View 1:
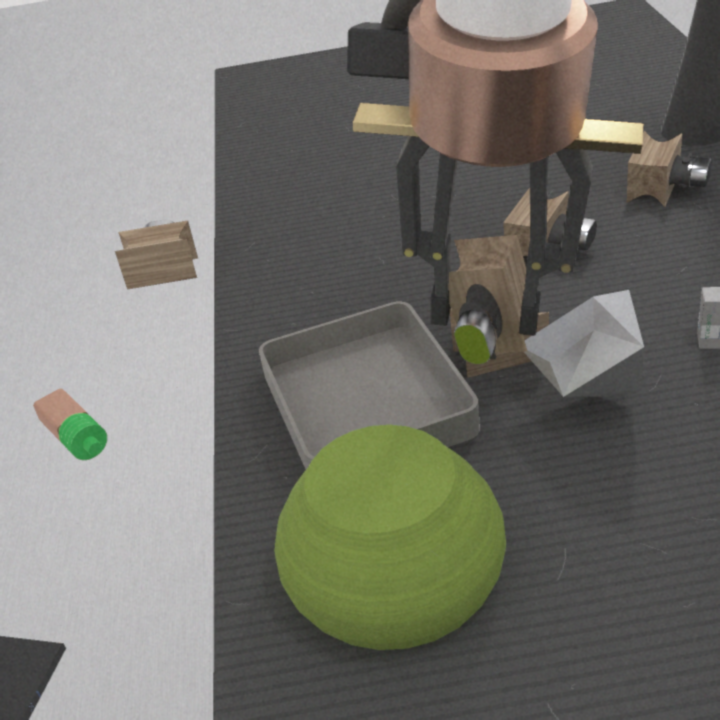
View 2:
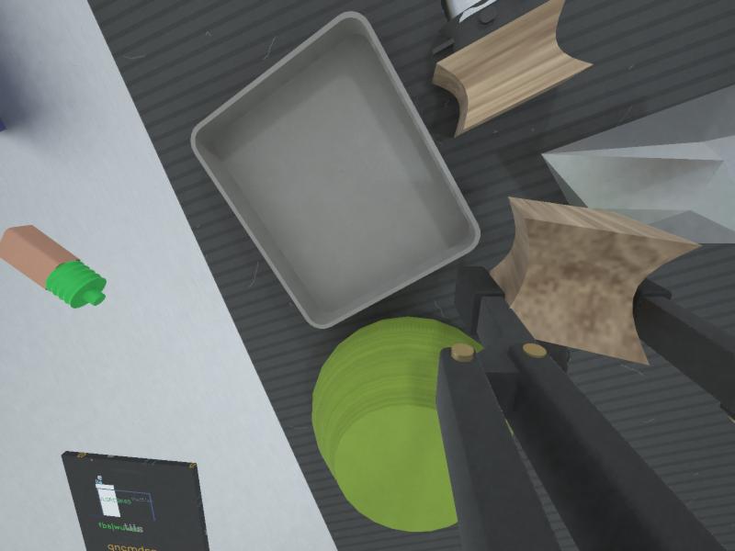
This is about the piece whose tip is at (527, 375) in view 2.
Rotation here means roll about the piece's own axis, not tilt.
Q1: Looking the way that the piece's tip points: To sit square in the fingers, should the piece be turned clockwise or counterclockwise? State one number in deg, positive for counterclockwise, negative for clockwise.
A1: 17
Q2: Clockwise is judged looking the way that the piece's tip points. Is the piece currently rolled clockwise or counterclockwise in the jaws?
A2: clockwise
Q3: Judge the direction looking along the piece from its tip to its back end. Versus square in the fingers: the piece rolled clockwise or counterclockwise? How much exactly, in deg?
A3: 17° counterclockwise
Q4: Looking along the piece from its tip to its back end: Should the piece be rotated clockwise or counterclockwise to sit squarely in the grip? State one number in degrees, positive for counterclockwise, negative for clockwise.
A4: -17
